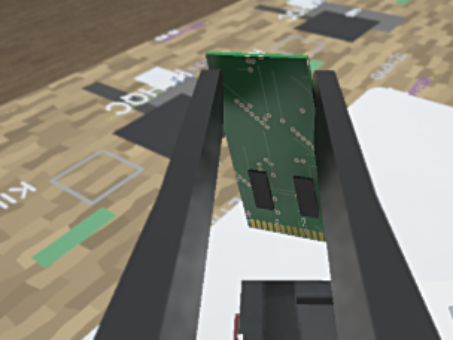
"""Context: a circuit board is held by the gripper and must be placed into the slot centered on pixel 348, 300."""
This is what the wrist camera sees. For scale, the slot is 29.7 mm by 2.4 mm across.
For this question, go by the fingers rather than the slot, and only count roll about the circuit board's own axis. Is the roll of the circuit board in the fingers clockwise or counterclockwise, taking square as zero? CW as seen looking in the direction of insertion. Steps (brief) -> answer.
Across its tip, its midline runs from (249, 226) to (339, 243)
Square in the fingers, that would run from (245, 240) to (341, 228)
So it's rolled about 23° clockwise
Final answer: clockwise
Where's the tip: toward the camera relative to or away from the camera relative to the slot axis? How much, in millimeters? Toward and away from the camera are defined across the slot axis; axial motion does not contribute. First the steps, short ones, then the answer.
Tip at (292, 234), slot at (348, 300)
Gap along the axis ≈ 13.4 mm
Pushed straight in, it lands at (292, 270)
Its miss has a component of 24.2 px away from the camera
Scale that way ≈ 2.69 px/mm
Offset = 24.2 / 2.69 = 9.0 mm
Final answer: away, 9.0 mm
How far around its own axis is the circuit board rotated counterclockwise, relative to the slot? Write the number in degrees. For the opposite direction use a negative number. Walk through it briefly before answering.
Across its tip, its midline runs from (249, 226) to (339, 243)
Matched to the slot, that would run from (245, 241) to (341, 227)
So it's rolled about 24° clockwise
Final answer: -24
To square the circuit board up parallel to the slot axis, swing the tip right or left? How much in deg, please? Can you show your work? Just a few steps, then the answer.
Tip at (292, 234)
50 mm back along its center line: (262, 89)
If it were straight, that would be at (295, 82)
The difference has a component of 32.4 px left
At about 3.77 px/mm, that's 32.4 / 3.77 = 8.6 mm
Its tail end leans asin(8.6 / 50) = 10° that way, so its tip points right
Final answer: left, 10°
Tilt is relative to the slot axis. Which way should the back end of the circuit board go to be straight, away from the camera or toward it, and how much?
Away from the camera, 4 degrees.
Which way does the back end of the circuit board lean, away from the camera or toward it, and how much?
Toward the camera, 4 degrees.
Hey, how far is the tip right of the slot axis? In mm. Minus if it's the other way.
-16.9
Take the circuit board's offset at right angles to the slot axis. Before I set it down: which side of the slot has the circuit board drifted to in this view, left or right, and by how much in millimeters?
Left, 16.9 millimeters
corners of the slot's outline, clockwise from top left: (296, 296), (399, 297), (401, 304), (296, 303)
